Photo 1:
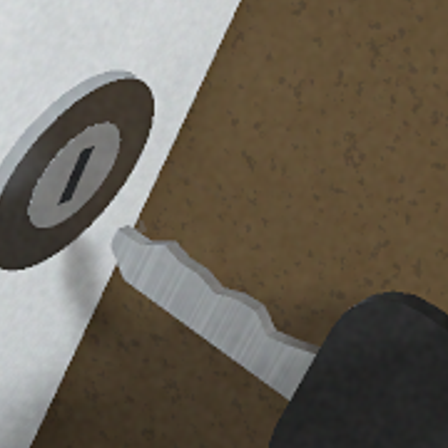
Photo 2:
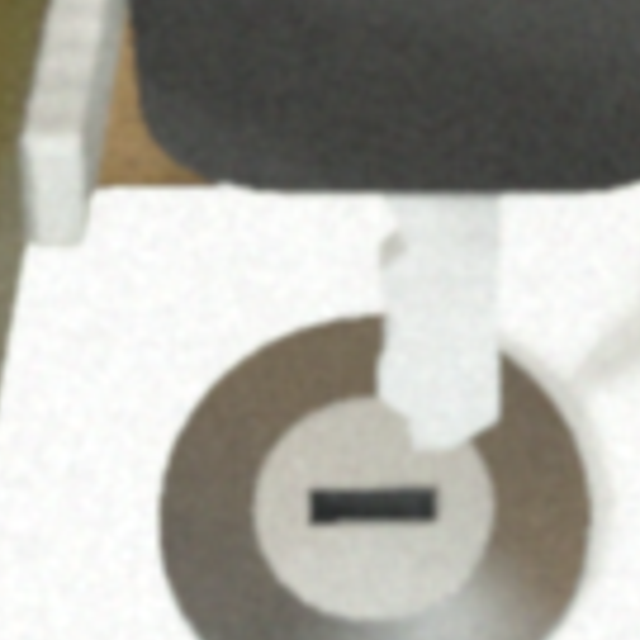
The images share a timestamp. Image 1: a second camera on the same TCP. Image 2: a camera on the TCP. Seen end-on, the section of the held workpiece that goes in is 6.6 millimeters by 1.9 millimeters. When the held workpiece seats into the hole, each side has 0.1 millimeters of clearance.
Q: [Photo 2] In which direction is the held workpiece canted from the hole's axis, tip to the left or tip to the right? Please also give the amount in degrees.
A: 0.0°
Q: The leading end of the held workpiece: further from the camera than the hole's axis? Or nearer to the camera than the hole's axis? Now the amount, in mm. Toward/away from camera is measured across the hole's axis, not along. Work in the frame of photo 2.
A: 0.6 mm further
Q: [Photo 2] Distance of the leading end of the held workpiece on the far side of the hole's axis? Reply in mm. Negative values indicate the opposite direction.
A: 0.6
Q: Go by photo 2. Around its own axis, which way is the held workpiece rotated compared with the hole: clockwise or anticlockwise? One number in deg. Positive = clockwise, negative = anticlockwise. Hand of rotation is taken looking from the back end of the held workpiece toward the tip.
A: 1.5
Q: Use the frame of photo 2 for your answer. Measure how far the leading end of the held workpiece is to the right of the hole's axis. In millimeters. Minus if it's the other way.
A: 3.1
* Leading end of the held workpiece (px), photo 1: (119, 234)
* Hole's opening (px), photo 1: (75, 175)
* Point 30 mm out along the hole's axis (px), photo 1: (315, 347)
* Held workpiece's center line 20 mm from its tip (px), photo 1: (276, 348)
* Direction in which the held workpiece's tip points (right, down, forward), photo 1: [-0.82, -0.55, 0.17]
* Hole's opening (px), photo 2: (373, 506)
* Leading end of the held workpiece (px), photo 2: (431, 431)
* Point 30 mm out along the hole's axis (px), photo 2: (365, 190)
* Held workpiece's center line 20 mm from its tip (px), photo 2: (431, 218)
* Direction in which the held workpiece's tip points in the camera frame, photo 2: [0.00, 0.71, 0.71]
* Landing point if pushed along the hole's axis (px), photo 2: (431, 493)
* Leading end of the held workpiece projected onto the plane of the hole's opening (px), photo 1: (68, 198)
